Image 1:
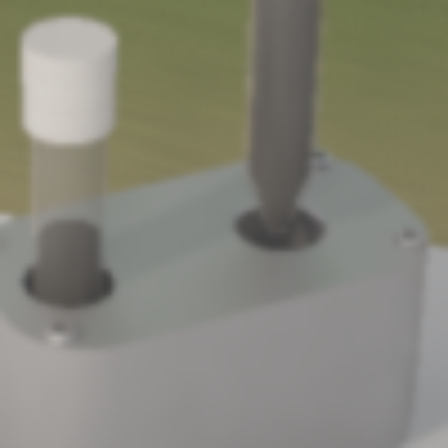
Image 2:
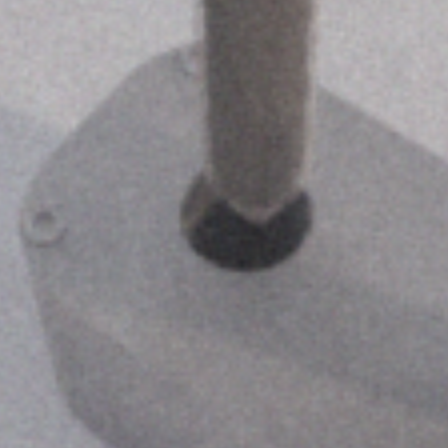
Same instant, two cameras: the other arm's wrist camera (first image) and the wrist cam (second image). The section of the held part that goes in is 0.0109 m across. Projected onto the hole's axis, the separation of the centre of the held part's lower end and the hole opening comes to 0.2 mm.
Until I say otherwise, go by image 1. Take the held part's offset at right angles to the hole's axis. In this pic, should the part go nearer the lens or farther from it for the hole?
Farther

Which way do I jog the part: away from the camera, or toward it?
away

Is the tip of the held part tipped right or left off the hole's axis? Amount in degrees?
0.0°
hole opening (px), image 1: [279, 226]
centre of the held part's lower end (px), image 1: [276, 228]
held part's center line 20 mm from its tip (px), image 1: [282, 116]
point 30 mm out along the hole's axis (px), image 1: [288, 55]
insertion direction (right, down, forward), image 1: [0.02, 0.90, 0.43]
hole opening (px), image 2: [245, 212]
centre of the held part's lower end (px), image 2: [257, 211]
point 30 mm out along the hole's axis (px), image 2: [243, 39]
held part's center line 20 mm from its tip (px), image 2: [257, 103]
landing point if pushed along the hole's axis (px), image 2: [257, 212]
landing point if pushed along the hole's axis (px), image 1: [276, 229]
